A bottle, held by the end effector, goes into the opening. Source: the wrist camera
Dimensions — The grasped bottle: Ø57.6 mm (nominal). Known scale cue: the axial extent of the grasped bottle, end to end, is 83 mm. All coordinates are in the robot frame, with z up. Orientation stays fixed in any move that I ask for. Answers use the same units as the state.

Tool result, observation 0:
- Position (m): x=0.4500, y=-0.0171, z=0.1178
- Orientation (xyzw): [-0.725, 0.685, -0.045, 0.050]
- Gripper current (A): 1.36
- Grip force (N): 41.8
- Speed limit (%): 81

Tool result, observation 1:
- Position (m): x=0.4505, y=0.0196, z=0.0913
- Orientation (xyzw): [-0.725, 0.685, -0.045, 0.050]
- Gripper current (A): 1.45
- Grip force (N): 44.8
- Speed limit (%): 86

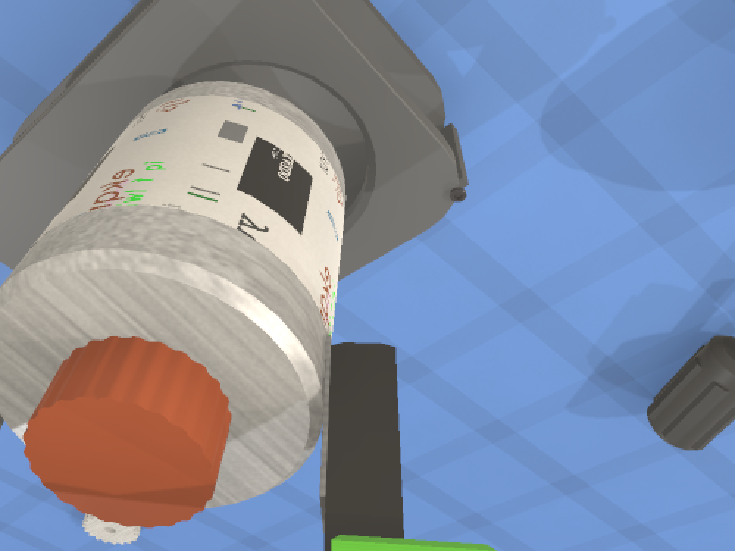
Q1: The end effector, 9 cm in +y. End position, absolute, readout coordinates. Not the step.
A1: x=0.4505, y=0.1096, z=0.0913

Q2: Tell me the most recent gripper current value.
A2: 1.45 A
